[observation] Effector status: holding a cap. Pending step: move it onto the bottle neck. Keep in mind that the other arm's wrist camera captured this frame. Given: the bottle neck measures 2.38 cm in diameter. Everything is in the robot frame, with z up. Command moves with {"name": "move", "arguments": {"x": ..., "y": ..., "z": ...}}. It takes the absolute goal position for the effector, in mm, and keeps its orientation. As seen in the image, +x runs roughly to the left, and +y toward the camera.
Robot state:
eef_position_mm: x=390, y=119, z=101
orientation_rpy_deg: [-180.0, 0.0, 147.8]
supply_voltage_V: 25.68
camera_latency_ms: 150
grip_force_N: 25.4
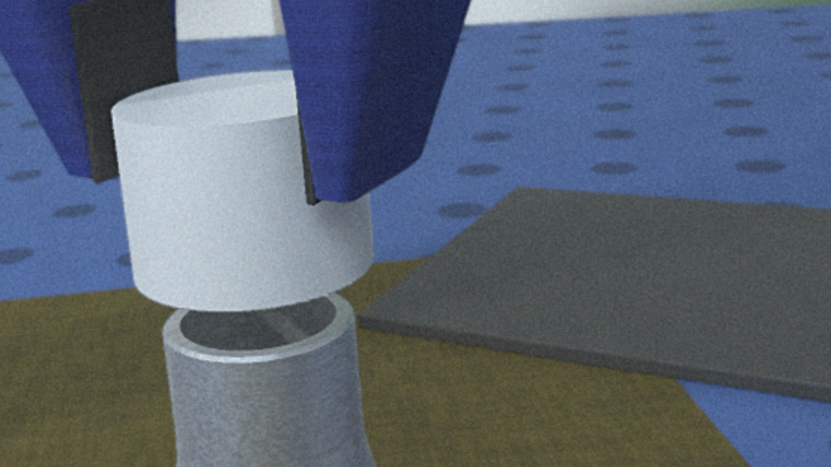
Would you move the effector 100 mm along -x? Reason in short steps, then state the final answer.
Now at x=390, y=119, z=101
Move by x=-100, y=0, z=0
x: 390 - 100 = 290
y: 119 + 0 = 119
z: 101 + 0 = 101
Final answer: {"name": "move", "arguments": {"x": 290, "y": 119, "z": 101}}
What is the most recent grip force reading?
25.4 N
